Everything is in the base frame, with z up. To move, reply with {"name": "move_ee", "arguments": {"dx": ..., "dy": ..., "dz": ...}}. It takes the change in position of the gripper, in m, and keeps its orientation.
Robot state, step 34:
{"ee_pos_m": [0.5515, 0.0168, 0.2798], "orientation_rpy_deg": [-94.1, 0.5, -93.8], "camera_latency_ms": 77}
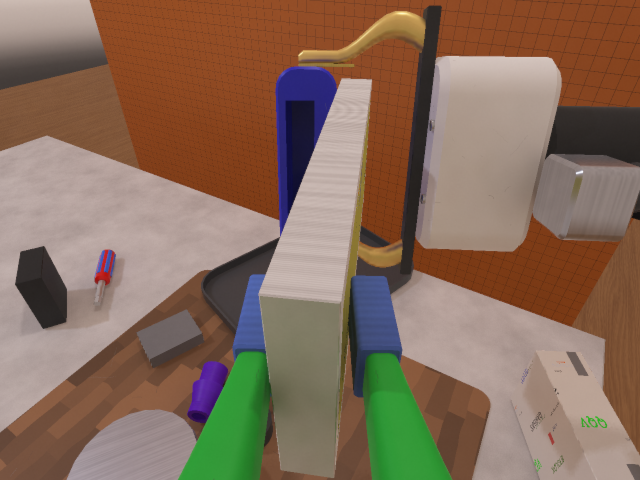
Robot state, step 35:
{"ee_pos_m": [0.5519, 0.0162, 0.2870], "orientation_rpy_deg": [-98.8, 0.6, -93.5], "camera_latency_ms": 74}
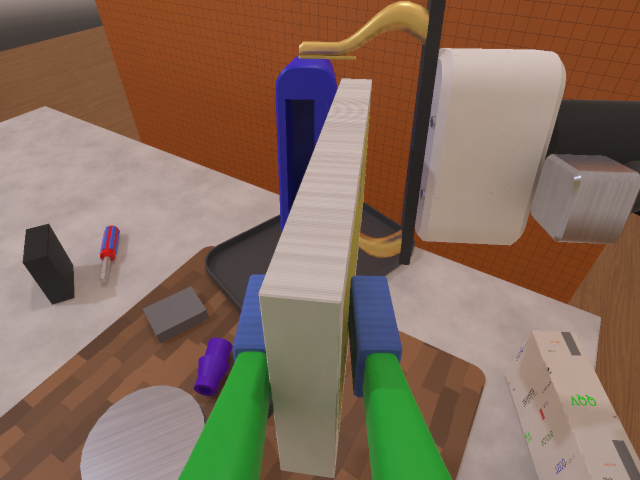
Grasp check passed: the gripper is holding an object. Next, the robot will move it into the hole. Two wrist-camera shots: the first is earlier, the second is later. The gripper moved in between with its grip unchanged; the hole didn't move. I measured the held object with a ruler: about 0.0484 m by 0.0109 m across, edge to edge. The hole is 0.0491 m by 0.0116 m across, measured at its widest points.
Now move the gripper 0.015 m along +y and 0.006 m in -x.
{"name": "move_ee", "arguments": {"dx": -0.0060, "dy": 0.0150, "dz": 0.0000}}
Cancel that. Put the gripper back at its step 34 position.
{"name": "move_ee", "arguments": {"dx": -0.0004, "dy": 0.0006, "dz": -0.0072}}
